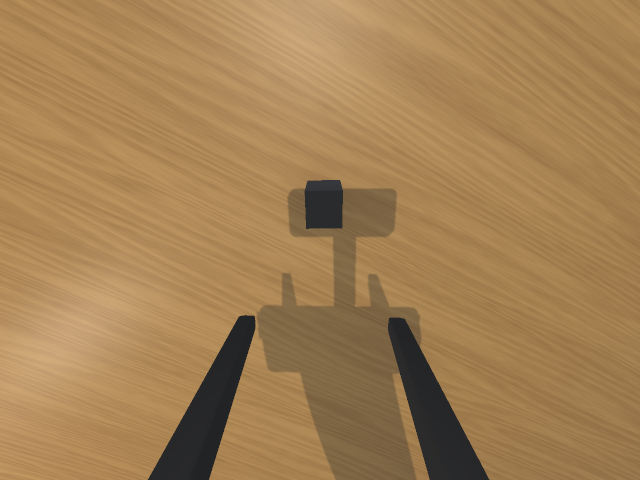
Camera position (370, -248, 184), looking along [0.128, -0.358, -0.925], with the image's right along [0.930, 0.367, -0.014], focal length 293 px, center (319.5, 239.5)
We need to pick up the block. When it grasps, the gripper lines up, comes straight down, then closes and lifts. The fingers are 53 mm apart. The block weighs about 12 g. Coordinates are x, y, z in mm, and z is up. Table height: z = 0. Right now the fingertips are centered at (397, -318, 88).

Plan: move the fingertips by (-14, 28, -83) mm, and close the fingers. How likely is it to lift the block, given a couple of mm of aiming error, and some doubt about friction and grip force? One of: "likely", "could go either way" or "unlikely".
likely

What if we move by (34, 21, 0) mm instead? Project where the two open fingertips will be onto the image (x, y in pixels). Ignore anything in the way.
(355, 308) and (492, 310)

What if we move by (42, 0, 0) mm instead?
(351, 352) and (478, 354)

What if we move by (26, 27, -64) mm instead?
(335, 230) and (427, 231)

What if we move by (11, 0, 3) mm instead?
(280, 335) and (414, 337)
